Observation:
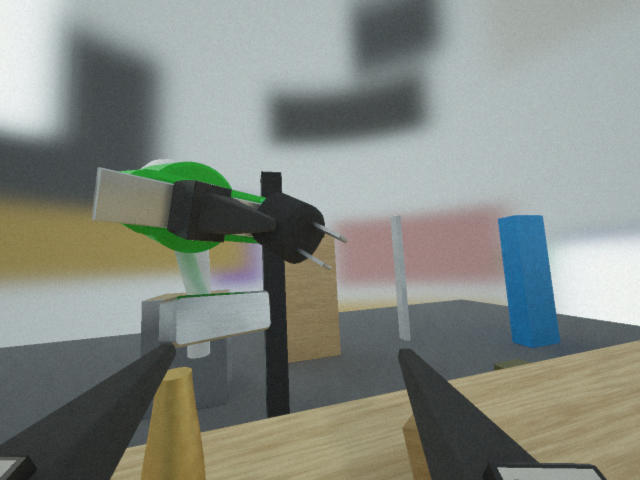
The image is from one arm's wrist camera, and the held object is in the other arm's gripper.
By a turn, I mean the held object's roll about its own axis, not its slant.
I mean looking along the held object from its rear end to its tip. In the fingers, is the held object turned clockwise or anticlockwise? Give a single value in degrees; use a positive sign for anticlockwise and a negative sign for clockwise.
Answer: 19.2
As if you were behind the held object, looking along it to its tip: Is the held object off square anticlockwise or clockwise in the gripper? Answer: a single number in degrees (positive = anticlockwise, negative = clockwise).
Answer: 19.2
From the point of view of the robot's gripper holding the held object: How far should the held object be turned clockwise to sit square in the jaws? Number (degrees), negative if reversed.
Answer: 19.2
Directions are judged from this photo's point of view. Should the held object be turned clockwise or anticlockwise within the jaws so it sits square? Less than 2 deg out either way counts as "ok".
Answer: anticlockwise
